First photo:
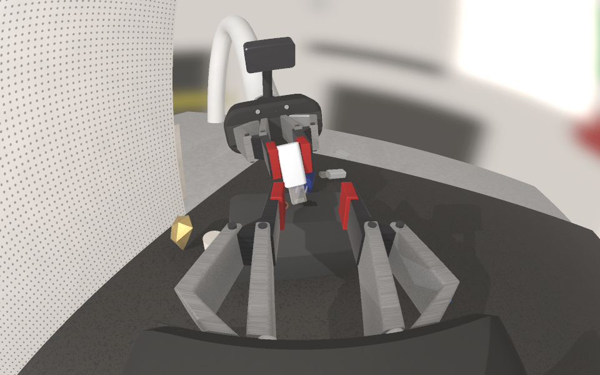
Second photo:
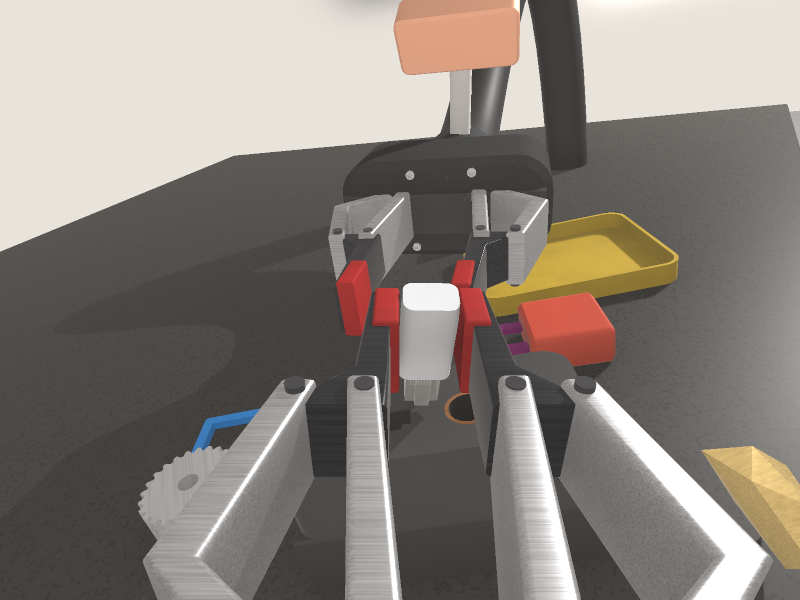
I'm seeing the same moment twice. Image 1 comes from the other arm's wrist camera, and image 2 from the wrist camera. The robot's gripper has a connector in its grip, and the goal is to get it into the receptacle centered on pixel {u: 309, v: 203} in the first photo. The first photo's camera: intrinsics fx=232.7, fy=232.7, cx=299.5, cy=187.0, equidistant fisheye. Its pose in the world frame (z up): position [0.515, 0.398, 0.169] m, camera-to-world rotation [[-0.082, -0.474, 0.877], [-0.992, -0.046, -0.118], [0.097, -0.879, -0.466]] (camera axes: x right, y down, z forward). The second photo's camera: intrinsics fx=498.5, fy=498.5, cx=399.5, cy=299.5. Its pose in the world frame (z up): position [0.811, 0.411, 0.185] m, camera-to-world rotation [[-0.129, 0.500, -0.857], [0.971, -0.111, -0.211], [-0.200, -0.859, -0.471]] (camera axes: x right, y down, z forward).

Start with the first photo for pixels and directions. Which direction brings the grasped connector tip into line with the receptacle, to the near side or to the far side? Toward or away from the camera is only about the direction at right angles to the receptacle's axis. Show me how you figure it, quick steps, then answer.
The first photo: tip at [299, 202], receptacle at [309, 203]
The second photo: tip at [420, 393], receptacle at [393, 418]
Let g be the gap along the axis, d the offset away from the first photo's camera, and s the offset to the right in the first photo
s ≈ -8.9 mm
In the first photo it looks 0.3 mm out along the axis: 0.85 g + 0.52 d + 0.01 s = 0.3
In the second photo it looks 6.0 mm out along the axis: 0.76 g - 0.58 d + 0.31 s = 6.0
Solving: g = 5.4 mm, d = -8.0 mm
Answer: far side
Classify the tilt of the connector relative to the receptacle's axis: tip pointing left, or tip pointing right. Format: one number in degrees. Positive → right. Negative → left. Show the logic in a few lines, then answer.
Tip at [299, 202]
30 mm back along its center line: [291, 166]
If it were straight, that would be at [302, 168]
The difference has a component of 11.7 px left
At about 1.31 px/mm, that's 11.7 / 1.31 = 8.9 mm
Its tail end leans asin(8.9 / 30) = 17° that way, so its tip points right
Answer: 17
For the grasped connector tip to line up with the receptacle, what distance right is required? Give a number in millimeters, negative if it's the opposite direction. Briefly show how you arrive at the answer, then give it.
Tip at [299, 202], receptacle at [309, 203]
Gap along the axis ≈ 5.4 mm
Pushed straight in, it lands at [298, 207]
Its miss has a component of 10.6 px left
Scale that way ≈ 1.2 px/mm
Offset = 10.6 / 1.2 = 8.8 mm
Answer: 8.8
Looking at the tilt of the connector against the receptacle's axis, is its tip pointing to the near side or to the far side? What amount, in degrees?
near side, 11°
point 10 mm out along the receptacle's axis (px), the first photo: [311, 193]
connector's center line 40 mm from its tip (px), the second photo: [429, 314]
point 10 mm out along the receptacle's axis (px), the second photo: [387, 397]
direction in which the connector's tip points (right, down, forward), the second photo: [-0.04, 0.73, 0.69]
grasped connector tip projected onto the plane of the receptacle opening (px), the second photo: [422, 404]
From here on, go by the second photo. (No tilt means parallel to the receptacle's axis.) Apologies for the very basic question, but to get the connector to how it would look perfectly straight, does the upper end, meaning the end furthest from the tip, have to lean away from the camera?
Yes
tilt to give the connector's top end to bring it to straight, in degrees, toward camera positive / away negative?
-17°
